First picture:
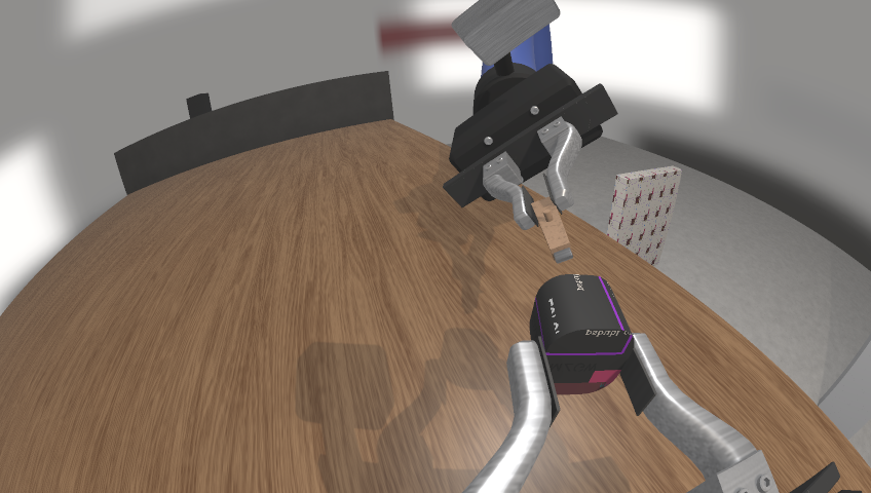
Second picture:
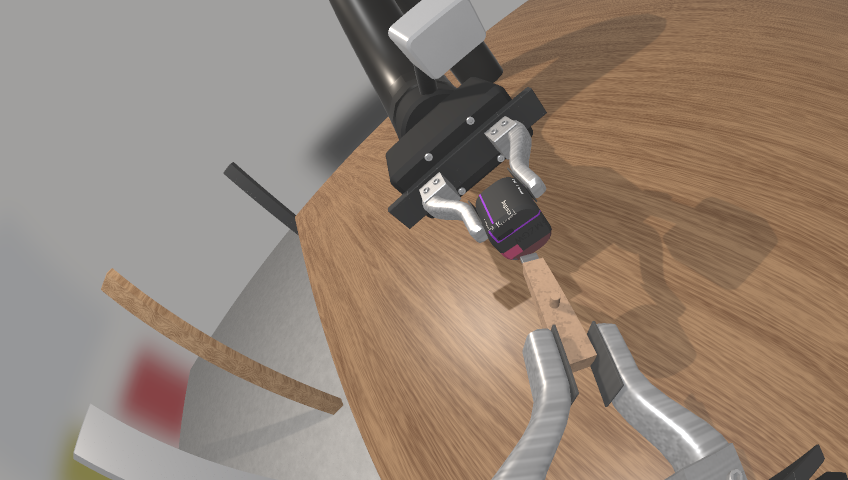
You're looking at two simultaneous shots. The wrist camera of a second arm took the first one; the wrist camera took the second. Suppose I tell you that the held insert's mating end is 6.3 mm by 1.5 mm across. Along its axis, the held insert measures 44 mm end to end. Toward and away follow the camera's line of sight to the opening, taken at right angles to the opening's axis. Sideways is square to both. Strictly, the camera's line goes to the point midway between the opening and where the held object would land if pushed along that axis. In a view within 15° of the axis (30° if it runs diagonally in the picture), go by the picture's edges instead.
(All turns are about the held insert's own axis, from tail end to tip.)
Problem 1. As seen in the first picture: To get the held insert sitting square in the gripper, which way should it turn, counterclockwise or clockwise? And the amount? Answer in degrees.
counterclockwise, 12 deg
